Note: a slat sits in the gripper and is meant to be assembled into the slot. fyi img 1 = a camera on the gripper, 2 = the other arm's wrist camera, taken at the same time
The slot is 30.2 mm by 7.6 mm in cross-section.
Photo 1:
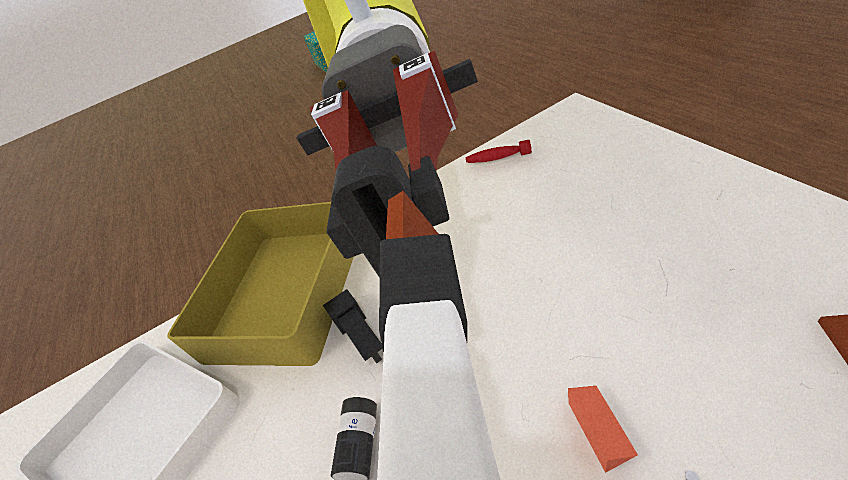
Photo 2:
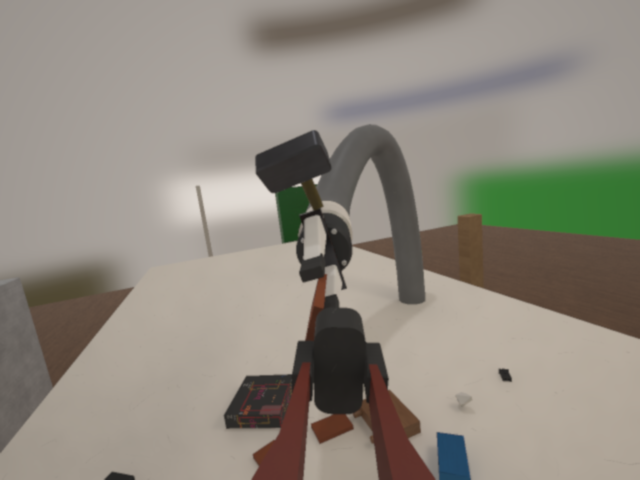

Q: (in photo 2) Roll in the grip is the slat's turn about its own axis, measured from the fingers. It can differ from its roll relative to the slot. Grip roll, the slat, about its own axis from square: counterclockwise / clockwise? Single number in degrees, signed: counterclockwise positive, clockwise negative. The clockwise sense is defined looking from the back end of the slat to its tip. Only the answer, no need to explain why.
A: 30.7
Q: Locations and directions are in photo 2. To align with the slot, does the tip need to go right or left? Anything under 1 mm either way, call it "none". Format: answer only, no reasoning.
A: Right
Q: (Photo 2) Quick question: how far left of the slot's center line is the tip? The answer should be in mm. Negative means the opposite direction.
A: 14.0
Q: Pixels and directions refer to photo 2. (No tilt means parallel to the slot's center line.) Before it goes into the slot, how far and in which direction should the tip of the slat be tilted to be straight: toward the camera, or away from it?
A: 2.1° toward the camera
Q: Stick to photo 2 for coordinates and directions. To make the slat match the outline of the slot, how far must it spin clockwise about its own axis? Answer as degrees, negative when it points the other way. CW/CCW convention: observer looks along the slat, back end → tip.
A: 12.1
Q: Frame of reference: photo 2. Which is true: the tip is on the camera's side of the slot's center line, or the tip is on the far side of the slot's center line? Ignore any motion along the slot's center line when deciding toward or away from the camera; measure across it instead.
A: Far side
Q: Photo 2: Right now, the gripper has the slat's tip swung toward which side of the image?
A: Left
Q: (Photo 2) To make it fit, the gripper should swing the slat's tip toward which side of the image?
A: Right
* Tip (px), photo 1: (421, 225)
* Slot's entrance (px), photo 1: (381, 221)
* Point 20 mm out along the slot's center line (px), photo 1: (381, 257)
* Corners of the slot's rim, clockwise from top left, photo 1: (351, 191), (372, 183), (408, 247), (389, 254)
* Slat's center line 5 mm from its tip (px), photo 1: (421, 234)
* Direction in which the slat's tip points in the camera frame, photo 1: [-0.04, -0.59, 0.81]
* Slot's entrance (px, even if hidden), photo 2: (337, 337)
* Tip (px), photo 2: (313, 327)
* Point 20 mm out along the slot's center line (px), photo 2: (337, 317)
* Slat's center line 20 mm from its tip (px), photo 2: (316, 309)
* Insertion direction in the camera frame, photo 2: [-0.04, 0.29, -0.96]
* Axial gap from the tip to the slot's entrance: 10.0 mm
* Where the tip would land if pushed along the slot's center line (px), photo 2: (312, 338)
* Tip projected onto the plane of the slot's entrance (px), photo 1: (419, 208)
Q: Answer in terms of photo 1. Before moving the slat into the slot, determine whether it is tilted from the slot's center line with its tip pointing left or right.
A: Right
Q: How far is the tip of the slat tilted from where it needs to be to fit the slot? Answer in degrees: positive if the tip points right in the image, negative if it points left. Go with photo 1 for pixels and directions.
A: +2.6°
